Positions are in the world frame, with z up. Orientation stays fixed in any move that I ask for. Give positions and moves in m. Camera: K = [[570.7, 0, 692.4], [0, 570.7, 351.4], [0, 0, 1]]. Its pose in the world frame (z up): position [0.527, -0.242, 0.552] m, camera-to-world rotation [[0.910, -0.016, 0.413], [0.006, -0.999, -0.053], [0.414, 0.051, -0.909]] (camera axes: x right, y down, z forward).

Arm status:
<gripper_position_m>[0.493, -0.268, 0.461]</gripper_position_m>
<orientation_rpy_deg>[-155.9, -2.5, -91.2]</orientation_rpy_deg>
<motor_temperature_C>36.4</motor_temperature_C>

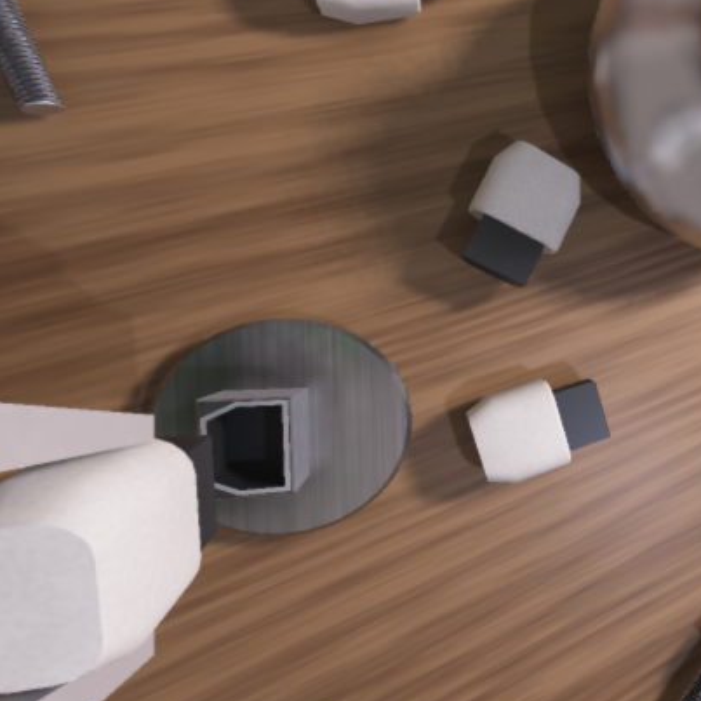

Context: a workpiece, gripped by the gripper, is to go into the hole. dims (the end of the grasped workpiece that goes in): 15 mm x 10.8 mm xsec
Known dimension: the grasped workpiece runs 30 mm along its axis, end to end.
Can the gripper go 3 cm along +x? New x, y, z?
[0.523, -0.268, 0.461]

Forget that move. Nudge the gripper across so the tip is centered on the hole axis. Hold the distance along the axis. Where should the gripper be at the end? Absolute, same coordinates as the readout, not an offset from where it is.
[0.496, -0.268, 0.461]

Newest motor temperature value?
36.4 C
